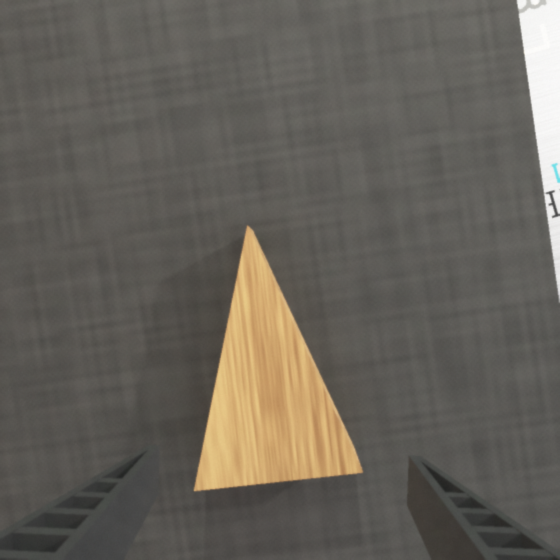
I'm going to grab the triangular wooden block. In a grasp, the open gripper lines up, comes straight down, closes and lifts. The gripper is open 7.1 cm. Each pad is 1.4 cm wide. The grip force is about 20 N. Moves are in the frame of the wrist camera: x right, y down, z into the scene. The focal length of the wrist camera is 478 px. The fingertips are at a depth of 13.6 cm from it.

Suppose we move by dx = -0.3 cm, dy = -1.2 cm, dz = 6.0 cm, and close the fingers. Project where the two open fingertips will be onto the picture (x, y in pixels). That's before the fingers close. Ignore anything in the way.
(189, 383) and (362, 389)

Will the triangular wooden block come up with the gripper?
Yes
